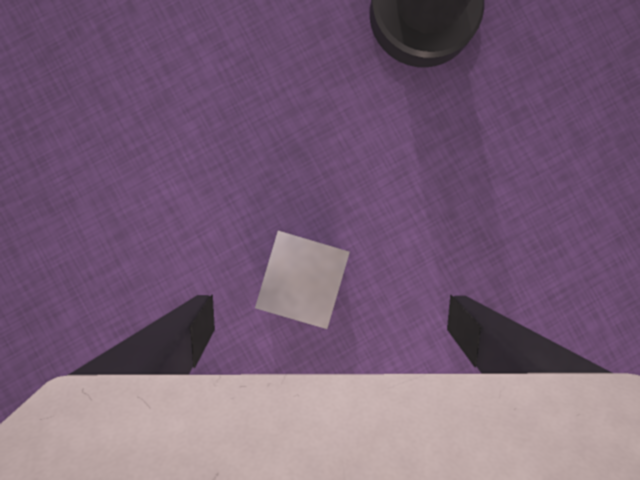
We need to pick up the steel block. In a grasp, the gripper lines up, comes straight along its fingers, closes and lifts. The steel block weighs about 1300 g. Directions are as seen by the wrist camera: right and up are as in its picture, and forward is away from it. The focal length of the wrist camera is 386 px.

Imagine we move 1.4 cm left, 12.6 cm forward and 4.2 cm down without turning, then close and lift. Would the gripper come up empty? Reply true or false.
true

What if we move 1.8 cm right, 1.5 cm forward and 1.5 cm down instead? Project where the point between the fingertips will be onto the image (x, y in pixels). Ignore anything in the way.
[368, 337]

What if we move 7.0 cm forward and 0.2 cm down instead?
[328, 295]
